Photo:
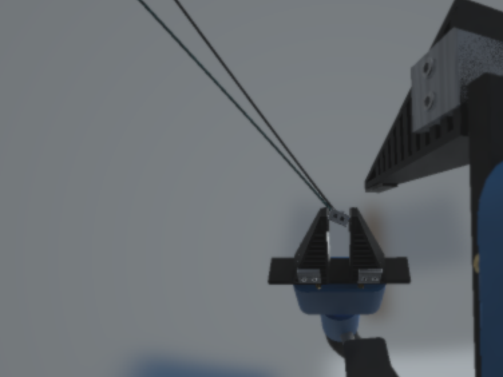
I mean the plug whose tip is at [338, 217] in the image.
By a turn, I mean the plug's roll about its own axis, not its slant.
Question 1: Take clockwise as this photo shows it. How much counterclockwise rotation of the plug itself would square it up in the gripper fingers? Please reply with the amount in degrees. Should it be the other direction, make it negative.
+23.7

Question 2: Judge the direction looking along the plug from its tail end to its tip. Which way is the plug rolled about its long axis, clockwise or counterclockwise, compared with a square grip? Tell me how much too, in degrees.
Counterclockwise, 23.7°

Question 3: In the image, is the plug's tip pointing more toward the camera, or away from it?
Toward

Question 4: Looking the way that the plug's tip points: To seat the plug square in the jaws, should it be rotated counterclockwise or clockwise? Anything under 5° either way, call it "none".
Clockwise

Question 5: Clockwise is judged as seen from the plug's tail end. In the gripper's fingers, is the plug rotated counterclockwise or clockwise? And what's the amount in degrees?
Counterclockwise, 23.7°
